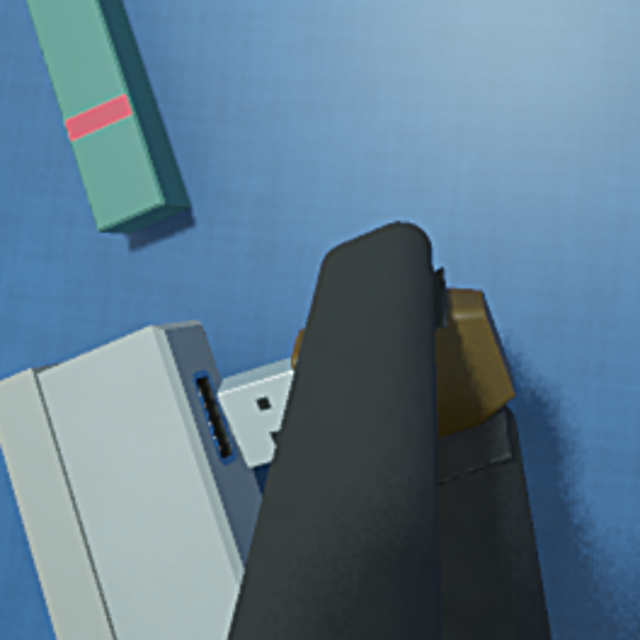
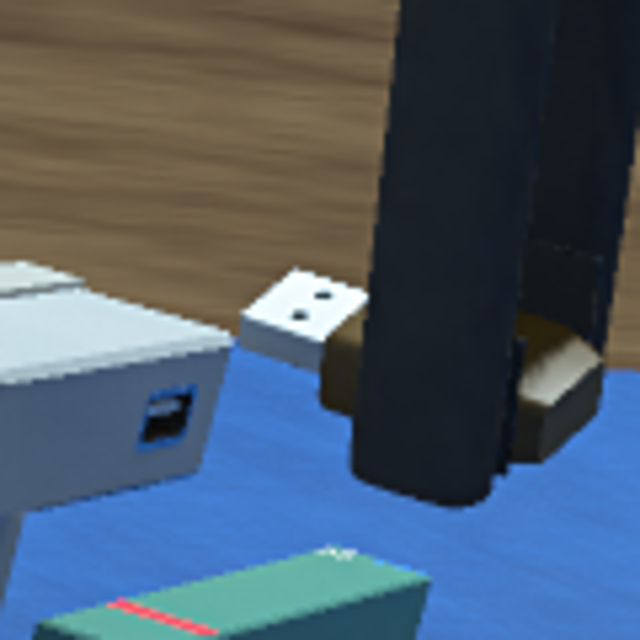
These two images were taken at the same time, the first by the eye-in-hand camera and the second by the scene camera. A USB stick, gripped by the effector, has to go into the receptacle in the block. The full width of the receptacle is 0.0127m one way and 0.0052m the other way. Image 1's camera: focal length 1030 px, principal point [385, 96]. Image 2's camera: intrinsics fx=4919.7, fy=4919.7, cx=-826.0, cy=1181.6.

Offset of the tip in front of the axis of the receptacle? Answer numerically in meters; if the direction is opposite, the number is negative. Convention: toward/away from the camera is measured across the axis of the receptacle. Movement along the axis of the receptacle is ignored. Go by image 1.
0.0156
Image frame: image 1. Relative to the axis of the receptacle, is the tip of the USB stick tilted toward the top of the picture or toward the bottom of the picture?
Up
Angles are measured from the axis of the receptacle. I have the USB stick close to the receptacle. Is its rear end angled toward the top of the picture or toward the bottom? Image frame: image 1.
Bottom
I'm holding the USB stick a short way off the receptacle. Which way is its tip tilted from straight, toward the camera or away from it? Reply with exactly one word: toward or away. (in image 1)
toward
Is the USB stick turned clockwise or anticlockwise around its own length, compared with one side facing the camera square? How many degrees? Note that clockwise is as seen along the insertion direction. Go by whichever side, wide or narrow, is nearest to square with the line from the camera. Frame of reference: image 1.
Anticlockwise, 26 degrees
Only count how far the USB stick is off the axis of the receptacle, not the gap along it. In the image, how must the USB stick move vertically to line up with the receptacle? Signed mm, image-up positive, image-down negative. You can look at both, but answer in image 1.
+2.0 mm
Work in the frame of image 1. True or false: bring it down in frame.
False
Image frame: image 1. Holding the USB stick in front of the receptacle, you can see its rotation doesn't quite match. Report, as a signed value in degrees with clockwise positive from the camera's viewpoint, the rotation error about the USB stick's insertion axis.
-24 degrees
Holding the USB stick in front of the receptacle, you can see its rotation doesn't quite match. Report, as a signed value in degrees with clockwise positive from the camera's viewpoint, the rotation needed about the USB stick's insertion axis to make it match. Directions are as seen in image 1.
+24 degrees
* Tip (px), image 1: [235, 423]
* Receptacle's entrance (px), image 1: [214, 416]
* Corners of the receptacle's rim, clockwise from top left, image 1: [194, 379], [207, 375], [233, 453], [221, 459]
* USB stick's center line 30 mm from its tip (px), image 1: [438, 360]
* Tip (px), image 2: [266, 308]
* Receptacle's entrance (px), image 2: [166, 417]
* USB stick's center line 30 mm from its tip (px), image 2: [502, 387]
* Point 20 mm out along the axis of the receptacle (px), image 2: [324, 464]
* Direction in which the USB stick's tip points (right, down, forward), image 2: [-0.75, -0.39, 0.53]
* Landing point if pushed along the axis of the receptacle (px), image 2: [194, 287]
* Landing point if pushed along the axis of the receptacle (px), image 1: [178, 446]
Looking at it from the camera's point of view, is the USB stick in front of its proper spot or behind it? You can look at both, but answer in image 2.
front
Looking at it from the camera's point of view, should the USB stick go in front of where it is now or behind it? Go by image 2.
behind
